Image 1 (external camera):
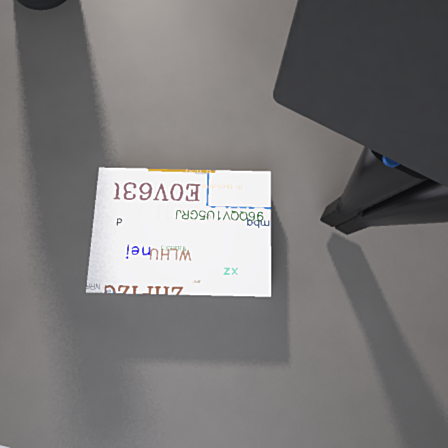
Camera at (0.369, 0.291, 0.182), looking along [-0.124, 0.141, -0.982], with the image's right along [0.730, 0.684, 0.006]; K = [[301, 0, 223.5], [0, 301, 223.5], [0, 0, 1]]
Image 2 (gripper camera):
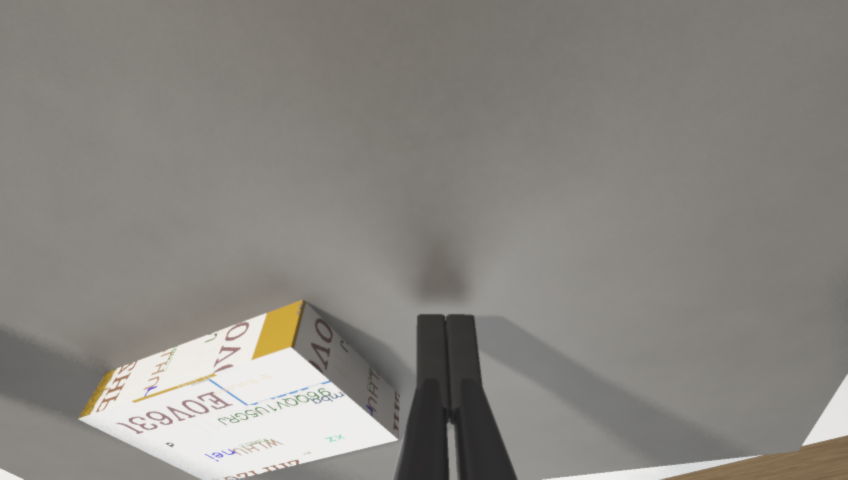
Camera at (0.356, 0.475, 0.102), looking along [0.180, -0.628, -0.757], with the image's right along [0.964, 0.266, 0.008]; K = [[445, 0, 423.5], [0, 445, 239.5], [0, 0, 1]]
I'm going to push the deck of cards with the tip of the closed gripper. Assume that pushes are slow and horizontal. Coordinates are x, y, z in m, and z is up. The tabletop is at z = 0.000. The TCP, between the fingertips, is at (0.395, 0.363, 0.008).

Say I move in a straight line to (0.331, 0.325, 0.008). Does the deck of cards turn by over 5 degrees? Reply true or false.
true
